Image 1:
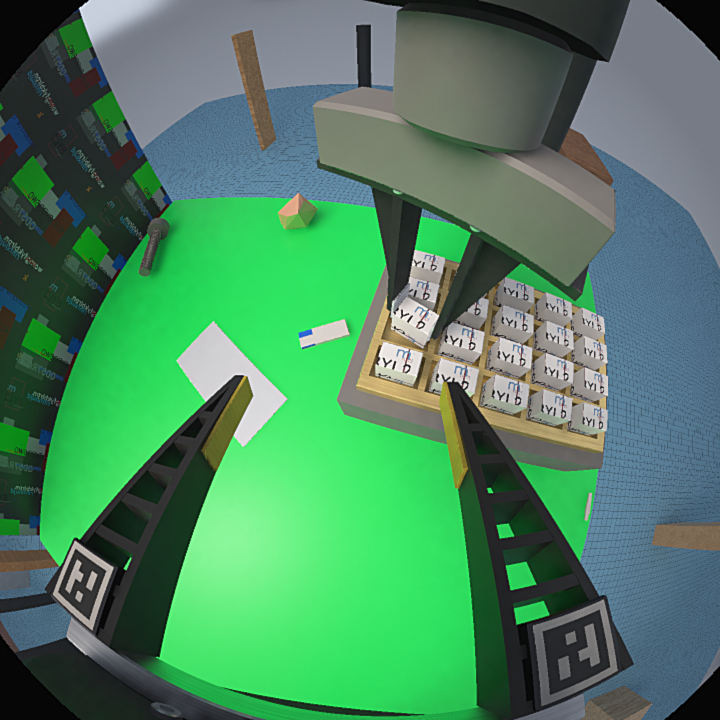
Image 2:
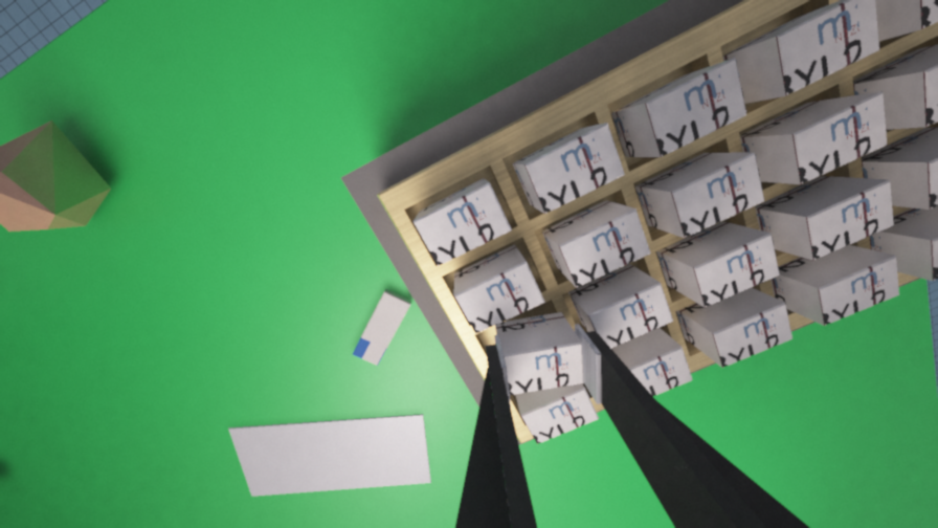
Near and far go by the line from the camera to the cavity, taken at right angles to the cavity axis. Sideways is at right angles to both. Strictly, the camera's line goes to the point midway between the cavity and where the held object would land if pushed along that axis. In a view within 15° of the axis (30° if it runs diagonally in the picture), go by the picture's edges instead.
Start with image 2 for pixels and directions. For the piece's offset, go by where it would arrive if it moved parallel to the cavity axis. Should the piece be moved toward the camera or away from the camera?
away from the camera
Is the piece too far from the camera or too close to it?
Too close to the camera, by 1.8 mm.
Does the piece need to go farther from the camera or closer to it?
Farther from the camera, by 1.8 mm.
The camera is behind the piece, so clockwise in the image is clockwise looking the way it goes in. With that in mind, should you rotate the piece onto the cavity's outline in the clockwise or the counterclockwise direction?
Rotate it in the counterclockwise direction.
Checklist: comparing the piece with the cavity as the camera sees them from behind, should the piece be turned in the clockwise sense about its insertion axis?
No
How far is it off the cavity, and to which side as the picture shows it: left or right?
3.0 mm to the right
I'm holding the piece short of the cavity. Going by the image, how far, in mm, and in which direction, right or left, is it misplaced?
3.0 mm, right
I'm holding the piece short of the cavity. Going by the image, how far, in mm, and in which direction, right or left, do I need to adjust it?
3.0 mm, left
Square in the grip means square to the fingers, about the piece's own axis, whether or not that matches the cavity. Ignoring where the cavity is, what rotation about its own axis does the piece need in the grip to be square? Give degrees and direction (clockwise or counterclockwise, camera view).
2° clockwise
